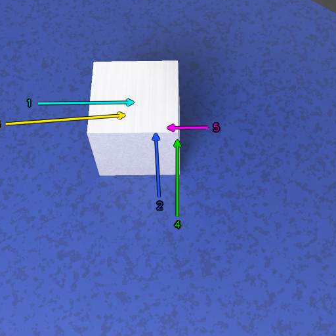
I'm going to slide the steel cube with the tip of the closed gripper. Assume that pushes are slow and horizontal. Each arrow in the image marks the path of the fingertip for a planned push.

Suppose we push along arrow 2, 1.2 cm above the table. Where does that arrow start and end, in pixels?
From (159, 196) to (155, 134)

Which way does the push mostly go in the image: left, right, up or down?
up

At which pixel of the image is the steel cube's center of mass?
(137, 119)

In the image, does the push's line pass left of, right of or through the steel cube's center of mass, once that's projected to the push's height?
Right of it

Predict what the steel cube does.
It slides, and turns counterclockwise by about 40° (seen from above).
